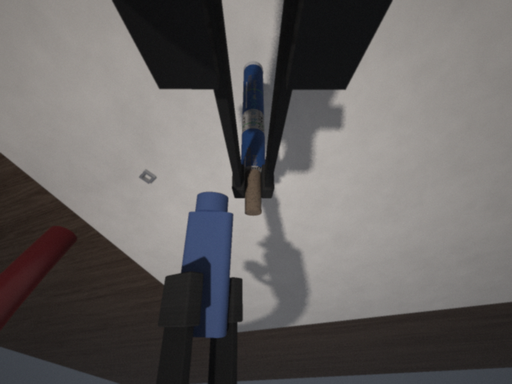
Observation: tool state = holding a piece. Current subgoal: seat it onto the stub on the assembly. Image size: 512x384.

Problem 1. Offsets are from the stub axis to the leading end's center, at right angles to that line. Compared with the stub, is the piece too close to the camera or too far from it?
Too close

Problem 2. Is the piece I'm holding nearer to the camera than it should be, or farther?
It's nearer than it should be.

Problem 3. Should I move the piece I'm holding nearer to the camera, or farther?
I should move it farther.

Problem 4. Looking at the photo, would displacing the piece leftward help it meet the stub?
No

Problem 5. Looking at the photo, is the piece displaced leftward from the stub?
Yes

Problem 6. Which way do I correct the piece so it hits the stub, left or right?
right

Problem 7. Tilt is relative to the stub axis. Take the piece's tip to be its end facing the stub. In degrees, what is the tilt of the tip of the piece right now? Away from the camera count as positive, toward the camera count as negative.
-6°
